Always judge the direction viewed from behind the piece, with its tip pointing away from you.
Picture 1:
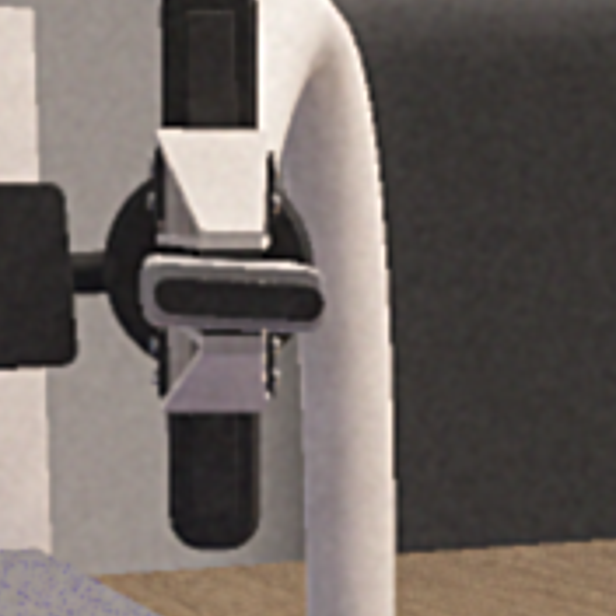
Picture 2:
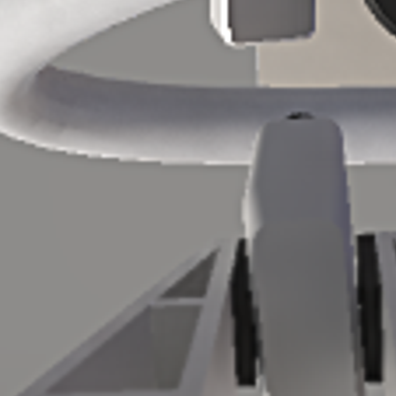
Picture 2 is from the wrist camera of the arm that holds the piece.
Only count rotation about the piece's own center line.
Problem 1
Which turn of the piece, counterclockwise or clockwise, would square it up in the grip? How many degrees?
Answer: 3 degrees clockwise
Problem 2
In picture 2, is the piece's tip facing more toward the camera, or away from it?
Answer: Away
